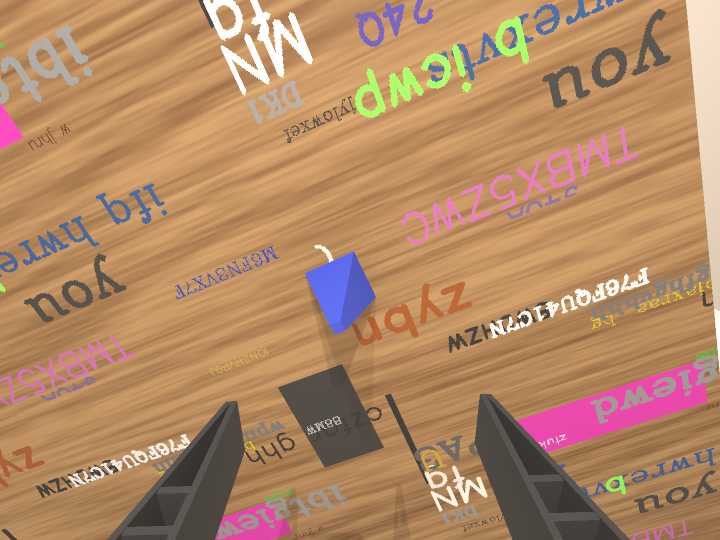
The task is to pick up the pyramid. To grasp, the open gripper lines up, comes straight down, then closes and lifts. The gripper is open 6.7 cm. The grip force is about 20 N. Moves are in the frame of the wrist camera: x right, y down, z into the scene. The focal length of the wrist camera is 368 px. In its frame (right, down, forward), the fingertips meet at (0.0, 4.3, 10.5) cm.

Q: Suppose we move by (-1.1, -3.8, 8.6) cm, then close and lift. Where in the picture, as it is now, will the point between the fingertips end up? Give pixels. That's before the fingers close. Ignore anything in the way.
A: (338, 280)

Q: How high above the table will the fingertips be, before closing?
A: 3.5 cm

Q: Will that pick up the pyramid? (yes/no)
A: no

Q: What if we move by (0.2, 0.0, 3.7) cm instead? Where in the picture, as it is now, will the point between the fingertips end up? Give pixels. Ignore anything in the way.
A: (363, 382)

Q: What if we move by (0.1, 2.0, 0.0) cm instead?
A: (364, 494)
